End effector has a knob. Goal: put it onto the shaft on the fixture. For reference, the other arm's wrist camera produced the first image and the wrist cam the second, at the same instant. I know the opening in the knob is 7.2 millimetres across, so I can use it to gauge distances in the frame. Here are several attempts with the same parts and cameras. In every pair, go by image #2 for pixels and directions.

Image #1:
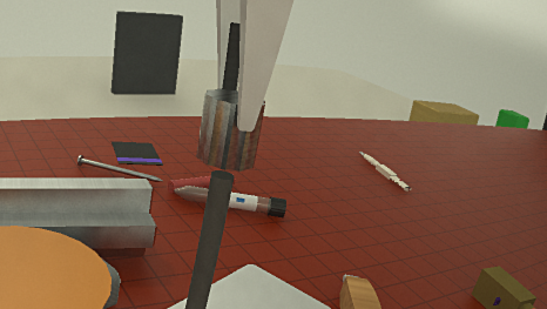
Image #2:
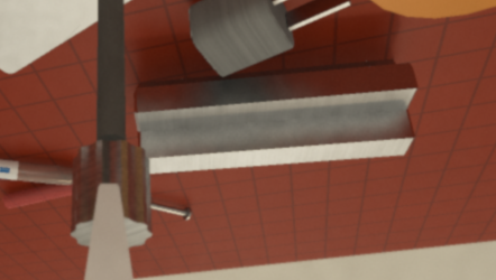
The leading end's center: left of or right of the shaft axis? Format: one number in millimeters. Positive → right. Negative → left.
0.0

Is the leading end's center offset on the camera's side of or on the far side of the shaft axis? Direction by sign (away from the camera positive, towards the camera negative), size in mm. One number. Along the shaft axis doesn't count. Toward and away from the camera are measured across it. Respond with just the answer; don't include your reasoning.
0.0

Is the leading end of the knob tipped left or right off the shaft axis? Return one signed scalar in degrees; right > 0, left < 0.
0

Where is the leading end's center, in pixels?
(111, 160)

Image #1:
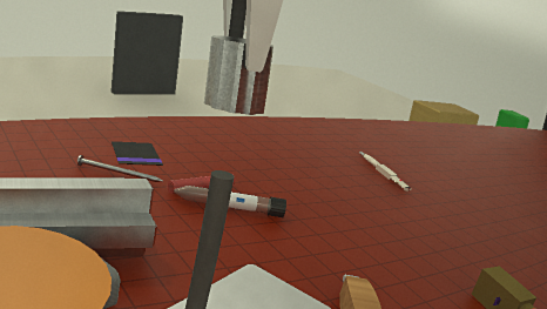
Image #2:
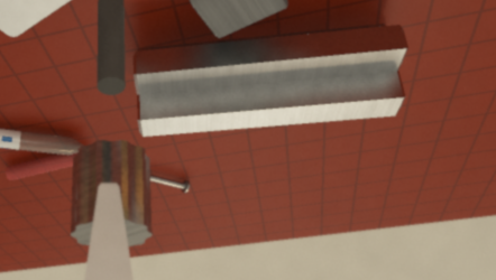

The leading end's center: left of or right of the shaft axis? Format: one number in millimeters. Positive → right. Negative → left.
0.0

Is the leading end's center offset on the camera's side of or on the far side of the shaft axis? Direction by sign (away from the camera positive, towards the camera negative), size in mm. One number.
-0.1

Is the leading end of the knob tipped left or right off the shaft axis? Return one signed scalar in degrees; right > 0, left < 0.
0

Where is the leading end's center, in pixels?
(111, 159)

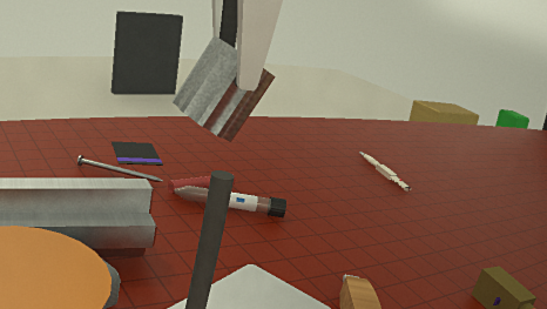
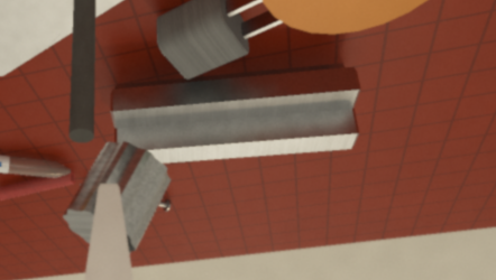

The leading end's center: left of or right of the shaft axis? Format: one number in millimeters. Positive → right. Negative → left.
13.5

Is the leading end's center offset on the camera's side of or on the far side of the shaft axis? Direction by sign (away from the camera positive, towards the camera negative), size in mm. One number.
-20.4

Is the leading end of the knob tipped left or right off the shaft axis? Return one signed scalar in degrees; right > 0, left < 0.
26

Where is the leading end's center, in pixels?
(135, 166)
